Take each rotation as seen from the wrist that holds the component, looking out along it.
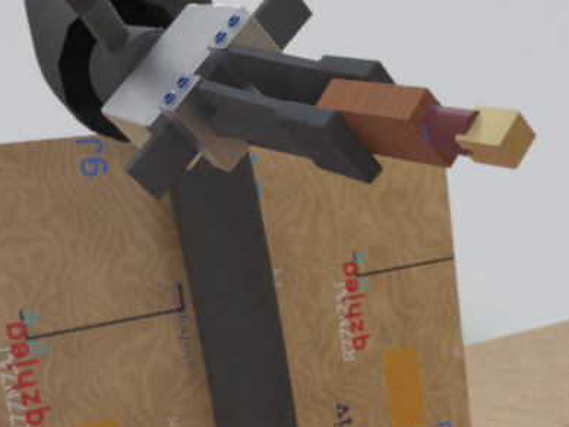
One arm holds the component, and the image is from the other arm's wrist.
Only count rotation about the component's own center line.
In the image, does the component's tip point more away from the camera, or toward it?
toward
